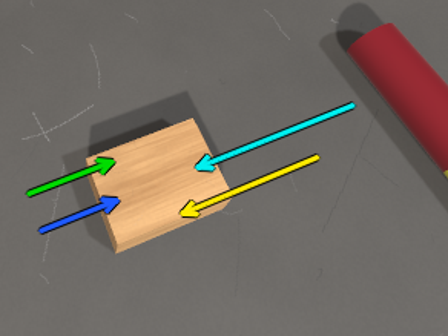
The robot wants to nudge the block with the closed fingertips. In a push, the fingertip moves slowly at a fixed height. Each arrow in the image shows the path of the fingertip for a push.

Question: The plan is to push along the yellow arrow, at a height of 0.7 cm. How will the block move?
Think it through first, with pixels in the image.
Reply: The push goes from (317, 157) to (183, 213).
In the image, it goes mostly left.
The center of mass is at (155, 183).
The push's line passes below the center of mass.
Pushing left, below the center of mass, turns it clockwise.
Answer: It slides, and turns clockwise by about 25° (seen from above).
